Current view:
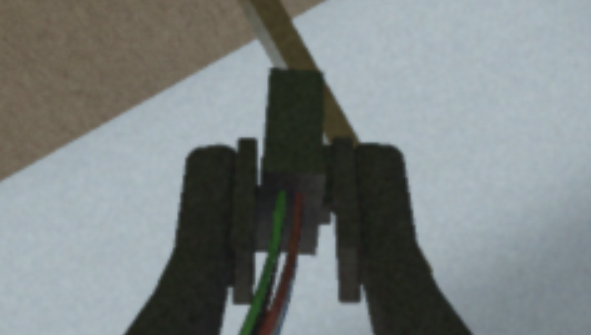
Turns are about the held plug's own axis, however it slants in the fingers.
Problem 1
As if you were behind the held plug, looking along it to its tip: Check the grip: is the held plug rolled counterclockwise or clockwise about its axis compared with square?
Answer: Clockwise
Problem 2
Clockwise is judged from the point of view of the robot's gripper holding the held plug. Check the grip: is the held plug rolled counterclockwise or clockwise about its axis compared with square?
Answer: Clockwise
